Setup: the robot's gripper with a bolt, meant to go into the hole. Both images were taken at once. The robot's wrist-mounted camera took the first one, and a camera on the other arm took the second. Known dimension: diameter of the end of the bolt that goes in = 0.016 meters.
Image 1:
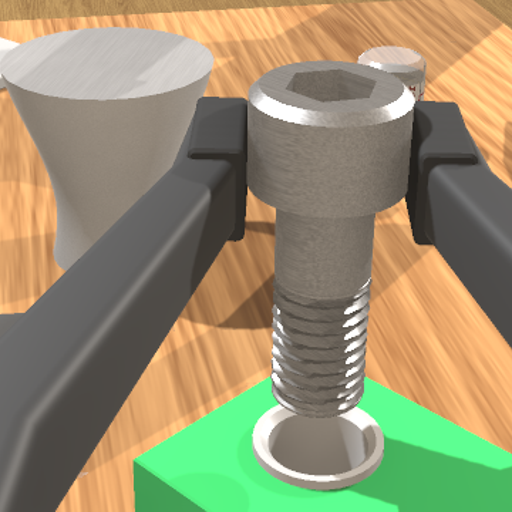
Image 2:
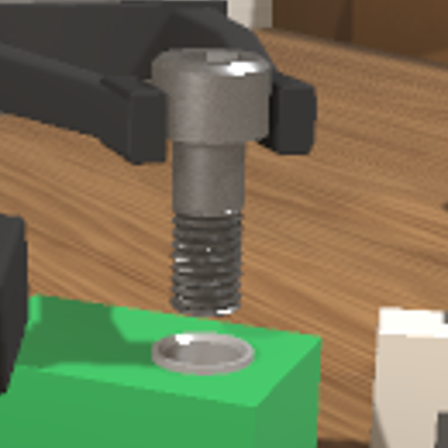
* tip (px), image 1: [316, 391]
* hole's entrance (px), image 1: [318, 437]
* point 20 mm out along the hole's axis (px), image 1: [322, 339]
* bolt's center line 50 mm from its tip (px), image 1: [330, 116]
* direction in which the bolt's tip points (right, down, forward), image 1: [-0.02, 0.91, 0.42]
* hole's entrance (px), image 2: [202, 349]
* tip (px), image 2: [205, 306]
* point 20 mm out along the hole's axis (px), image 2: [204, 263]
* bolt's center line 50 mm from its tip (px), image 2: [210, 80]
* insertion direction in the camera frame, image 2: [-0.02, 0.95, 0.32]
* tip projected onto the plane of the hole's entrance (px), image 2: [204, 348]
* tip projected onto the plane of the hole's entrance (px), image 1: [315, 438]
